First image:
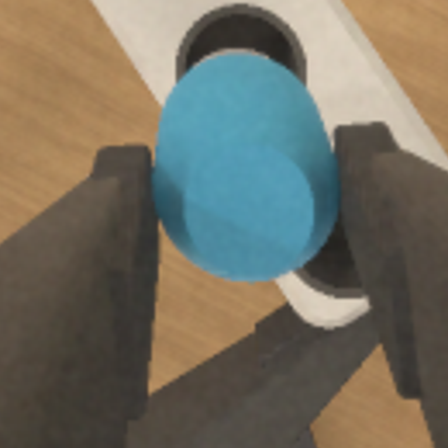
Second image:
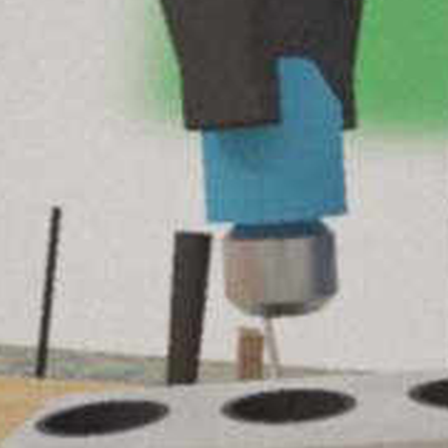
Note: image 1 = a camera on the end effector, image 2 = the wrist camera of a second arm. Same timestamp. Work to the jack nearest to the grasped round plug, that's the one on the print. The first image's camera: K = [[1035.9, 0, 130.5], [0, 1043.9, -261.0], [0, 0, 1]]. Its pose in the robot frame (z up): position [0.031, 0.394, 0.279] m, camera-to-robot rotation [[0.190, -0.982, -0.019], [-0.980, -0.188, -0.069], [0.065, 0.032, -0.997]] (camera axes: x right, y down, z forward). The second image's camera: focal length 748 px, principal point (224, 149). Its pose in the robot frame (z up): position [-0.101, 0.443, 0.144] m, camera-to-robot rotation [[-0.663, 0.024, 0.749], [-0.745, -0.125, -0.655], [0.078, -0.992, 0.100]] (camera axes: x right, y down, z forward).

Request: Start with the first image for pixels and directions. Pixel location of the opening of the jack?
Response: (241, 71)
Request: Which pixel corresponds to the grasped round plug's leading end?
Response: (236, 105)
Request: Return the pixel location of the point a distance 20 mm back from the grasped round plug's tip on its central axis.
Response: (242, 154)
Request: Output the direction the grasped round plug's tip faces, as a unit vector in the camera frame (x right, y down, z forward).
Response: [0.07, 0.05, 1.00]
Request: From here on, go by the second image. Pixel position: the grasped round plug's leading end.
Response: (283, 310)
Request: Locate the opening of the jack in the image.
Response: (288, 404)
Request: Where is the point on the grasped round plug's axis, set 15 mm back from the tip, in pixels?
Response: (276, 211)
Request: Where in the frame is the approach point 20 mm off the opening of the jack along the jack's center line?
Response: (277, 273)
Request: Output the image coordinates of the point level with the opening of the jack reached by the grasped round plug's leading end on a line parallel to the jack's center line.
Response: (291, 408)
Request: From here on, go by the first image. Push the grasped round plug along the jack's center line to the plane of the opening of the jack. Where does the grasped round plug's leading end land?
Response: (231, 80)
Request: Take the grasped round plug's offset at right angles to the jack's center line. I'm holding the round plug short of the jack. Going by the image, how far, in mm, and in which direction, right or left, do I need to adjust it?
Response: 2 mm, right
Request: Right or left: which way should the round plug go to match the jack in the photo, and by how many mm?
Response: Right, 2 mm
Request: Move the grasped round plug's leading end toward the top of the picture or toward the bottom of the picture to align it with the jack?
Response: up
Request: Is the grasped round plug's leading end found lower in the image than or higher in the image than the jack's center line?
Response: lower
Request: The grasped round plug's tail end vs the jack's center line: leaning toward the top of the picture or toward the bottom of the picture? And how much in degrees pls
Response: 2 degrees down
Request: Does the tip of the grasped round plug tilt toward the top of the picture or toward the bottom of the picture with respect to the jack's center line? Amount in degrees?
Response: 2 degrees up
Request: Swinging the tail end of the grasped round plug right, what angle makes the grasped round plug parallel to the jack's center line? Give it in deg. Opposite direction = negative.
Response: 1
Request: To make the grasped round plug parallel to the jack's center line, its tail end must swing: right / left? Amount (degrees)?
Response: 1 degree right
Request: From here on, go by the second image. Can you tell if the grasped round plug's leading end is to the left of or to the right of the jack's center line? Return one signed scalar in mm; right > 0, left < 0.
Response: 0
